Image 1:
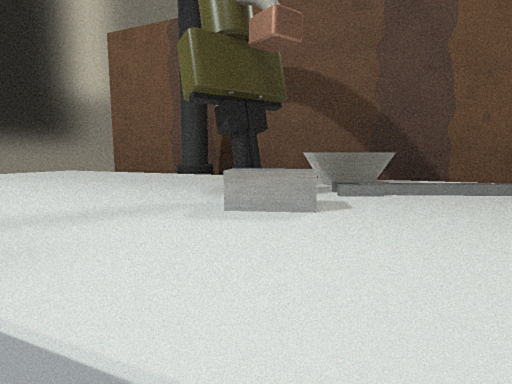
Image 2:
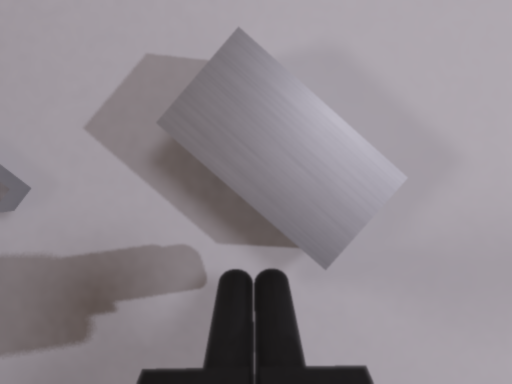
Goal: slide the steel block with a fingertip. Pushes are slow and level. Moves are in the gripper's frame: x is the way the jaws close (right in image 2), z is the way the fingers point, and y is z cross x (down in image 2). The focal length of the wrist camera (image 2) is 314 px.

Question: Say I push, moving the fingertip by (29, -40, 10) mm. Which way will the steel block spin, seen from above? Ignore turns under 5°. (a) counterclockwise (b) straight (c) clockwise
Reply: a

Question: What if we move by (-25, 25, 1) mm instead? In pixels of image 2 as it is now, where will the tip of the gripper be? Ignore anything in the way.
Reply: (188, 350)
